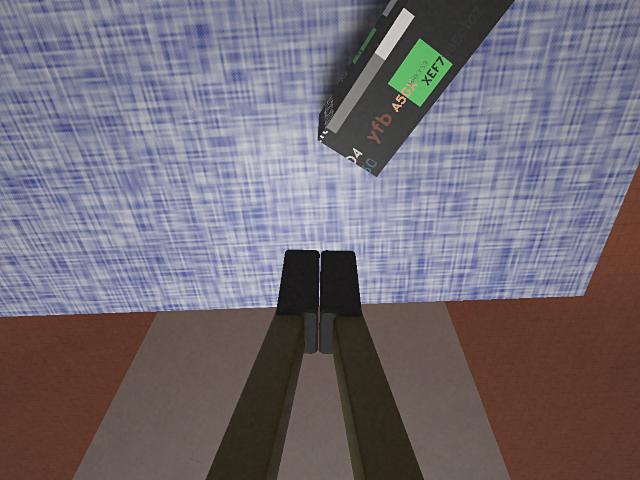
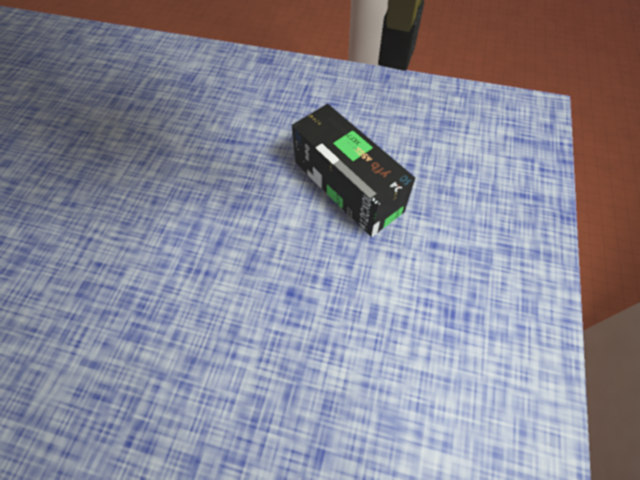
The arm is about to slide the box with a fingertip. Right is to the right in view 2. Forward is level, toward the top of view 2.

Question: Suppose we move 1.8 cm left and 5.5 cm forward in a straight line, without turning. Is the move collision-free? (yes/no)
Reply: yes
